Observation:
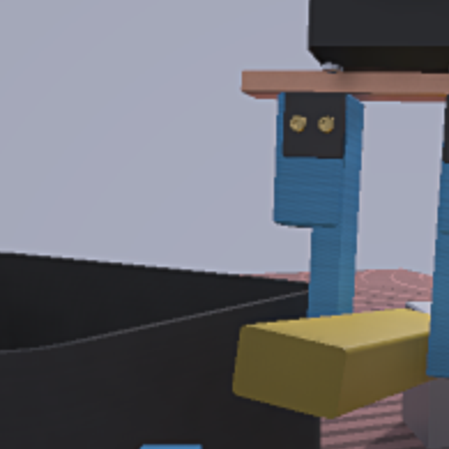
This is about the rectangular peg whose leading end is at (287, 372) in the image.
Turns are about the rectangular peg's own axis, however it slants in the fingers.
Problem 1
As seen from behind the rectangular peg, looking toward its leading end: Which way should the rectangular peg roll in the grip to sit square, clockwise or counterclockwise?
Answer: clockwise
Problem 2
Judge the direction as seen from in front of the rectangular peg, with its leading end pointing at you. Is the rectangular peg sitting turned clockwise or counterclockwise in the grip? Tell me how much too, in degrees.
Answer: 7° clockwise
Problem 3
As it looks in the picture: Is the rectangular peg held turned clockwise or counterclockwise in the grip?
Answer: clockwise
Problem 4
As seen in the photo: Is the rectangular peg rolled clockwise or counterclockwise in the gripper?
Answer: clockwise
